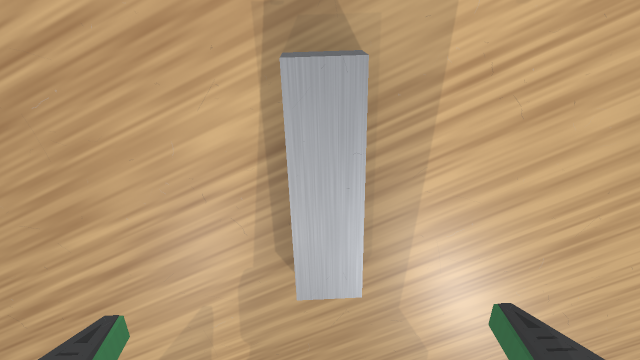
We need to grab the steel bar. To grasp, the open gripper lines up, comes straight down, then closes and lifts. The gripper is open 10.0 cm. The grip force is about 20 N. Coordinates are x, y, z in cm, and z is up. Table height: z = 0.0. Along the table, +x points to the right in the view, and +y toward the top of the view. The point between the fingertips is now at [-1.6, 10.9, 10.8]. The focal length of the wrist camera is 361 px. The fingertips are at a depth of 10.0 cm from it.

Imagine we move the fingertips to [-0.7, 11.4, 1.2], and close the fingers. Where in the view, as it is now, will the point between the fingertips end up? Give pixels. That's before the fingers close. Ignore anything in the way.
[326, 167]

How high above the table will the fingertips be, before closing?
1.2 cm

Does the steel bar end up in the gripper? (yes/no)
yes

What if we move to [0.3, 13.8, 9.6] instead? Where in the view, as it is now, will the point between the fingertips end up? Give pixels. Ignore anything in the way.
[380, 204]
